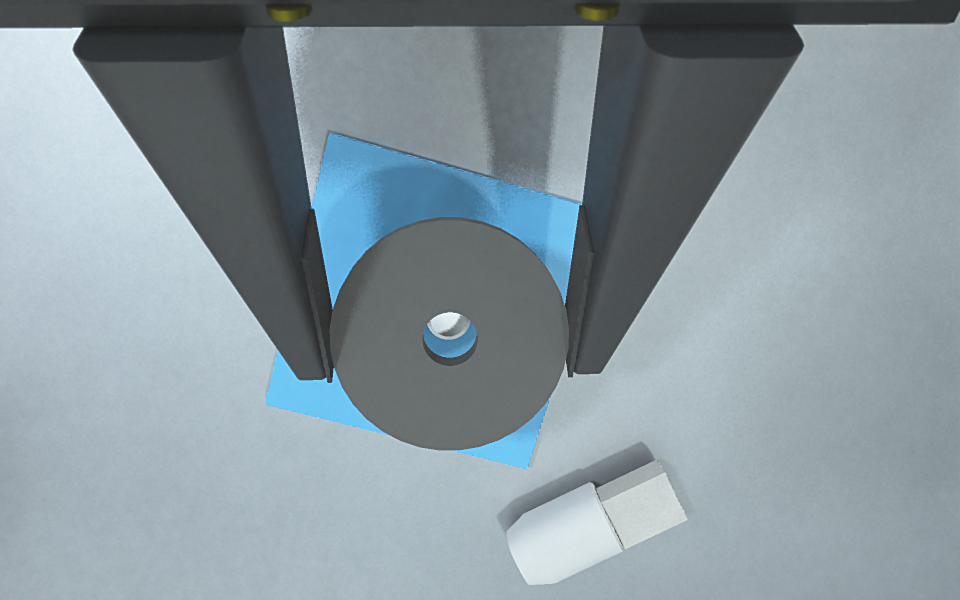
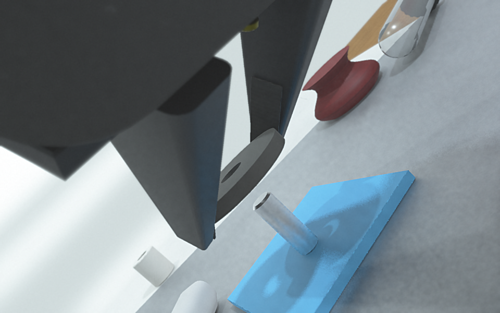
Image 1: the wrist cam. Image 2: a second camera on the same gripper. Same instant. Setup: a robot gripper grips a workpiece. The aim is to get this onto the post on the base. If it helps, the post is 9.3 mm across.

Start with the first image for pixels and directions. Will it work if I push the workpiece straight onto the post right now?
Yes. It's lined up and straight, so push it straight on.
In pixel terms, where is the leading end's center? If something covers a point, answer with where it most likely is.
(449, 331)
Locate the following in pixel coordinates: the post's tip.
(448, 319)
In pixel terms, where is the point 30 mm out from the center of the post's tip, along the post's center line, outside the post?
(449, 363)
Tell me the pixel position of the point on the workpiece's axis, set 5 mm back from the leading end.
(450, 338)
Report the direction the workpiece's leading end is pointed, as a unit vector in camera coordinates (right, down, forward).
[-0.05, -0.23, 0.97]
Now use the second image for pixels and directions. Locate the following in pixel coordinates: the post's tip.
(260, 199)
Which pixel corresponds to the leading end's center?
(241, 182)
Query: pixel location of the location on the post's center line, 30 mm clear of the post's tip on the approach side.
(201, 143)
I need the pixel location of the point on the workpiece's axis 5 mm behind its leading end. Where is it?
(231, 173)
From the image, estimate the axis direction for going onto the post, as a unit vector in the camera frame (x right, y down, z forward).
[0.71, 0.69, 0.16]
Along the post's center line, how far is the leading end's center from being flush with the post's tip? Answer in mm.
9.4 mm
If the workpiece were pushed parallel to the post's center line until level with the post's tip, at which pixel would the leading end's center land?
(259, 199)
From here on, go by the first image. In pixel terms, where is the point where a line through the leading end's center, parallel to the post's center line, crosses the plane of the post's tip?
(449, 319)
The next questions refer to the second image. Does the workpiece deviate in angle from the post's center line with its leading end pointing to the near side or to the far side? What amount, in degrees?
0°
